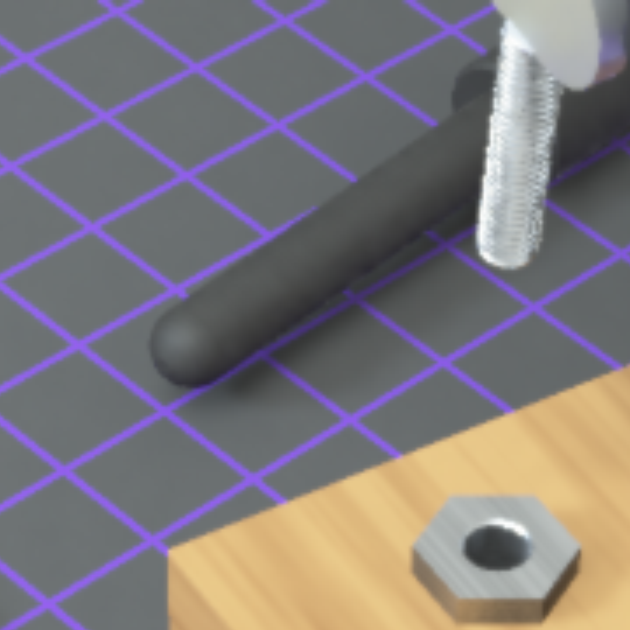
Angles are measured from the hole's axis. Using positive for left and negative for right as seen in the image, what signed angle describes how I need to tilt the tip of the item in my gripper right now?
-3°
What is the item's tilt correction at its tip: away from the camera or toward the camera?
The tip needs 11° toward the camera.
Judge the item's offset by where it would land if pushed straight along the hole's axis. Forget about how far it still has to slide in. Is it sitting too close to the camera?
No
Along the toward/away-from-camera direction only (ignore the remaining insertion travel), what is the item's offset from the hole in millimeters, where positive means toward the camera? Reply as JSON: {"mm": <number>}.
{"mm": -3.2}
